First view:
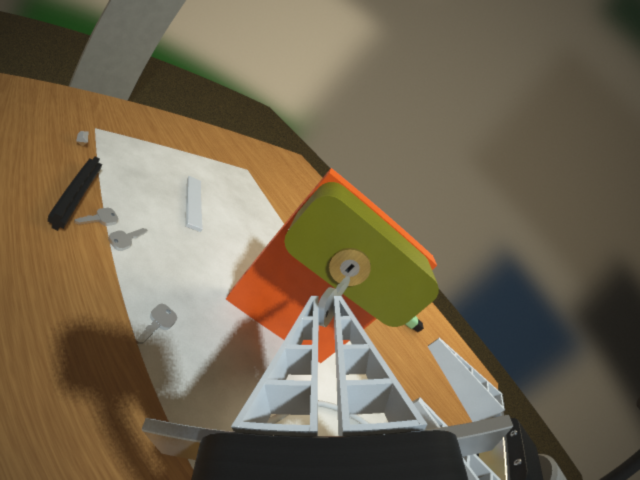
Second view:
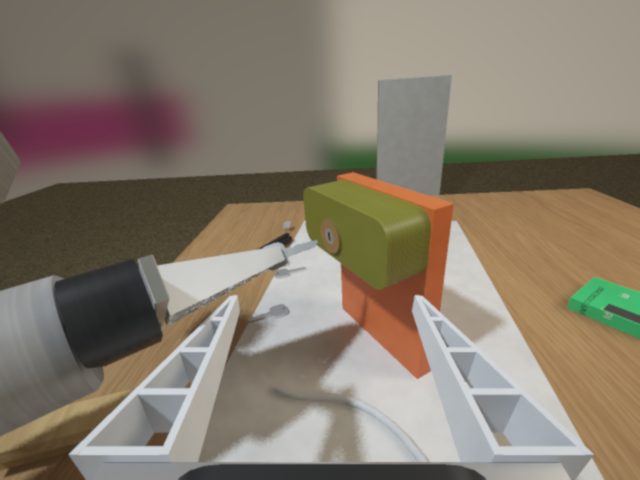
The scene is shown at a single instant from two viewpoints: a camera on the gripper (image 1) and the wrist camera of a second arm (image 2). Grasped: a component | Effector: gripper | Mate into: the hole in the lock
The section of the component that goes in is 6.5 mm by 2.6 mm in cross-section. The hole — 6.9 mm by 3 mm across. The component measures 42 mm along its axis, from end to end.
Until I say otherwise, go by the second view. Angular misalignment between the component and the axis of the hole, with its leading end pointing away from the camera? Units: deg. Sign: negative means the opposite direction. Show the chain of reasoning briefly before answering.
If it were straight, the component would be seen about 66° from end-on
It's seen about 83° from end-on
Its back end leans 83 - 66 = 17° farther from the camera, so its leading end points closer to the camera
Final answer: -17

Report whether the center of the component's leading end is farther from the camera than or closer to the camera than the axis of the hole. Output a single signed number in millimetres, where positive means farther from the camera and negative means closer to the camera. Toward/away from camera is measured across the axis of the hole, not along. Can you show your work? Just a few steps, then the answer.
The second view: leading end at (317, 241), hole at (329, 236)
The first view: leading end at (348, 277), hole at (349, 268)
Let g be the gap along the axis, d the offset away from the second view's camera, and s the offset downward in the second view
s ≈ 1.0 mm
In the second view it looks 9.7 mm out along the axis: 0.89 g + 0.45 d = 9.7
In the first view it looks -0.8 mm across the axis (right is positive): -0.98 d - 0.18 s = -0.8
Solving: g = 10.6 mm, d = 0.6 mm
Final answer: 0.6

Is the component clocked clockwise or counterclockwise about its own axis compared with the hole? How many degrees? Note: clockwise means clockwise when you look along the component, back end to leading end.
counterclockwise, 39°

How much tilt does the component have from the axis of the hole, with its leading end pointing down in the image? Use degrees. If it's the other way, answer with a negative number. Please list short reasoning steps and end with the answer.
Leading end at (317, 241)
20 mm back along its center line: (291, 250)
If it were straight, that would be at (292, 248)
The difference has a component of 1.3 px down in the image
At about 1.38 px/mm, that's 1.3 / 1.38 = 0.9 mm
Its back end leans asin(0.9 / 20) = 3° that way, so its leading end points up in the image
Final answer: -3
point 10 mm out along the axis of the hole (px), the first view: (349, 276)
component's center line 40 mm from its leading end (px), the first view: (322, 314)
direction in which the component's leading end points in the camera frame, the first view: [0.40, -0.37, 0.84]
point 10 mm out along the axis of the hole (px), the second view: (317, 239)
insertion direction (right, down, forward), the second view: [0.87, -0.26, 0.42]
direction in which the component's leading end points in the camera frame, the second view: [0.93, -0.33, 0.14]
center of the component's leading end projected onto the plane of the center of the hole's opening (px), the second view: (329, 237)
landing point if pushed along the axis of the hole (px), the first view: (348, 269)
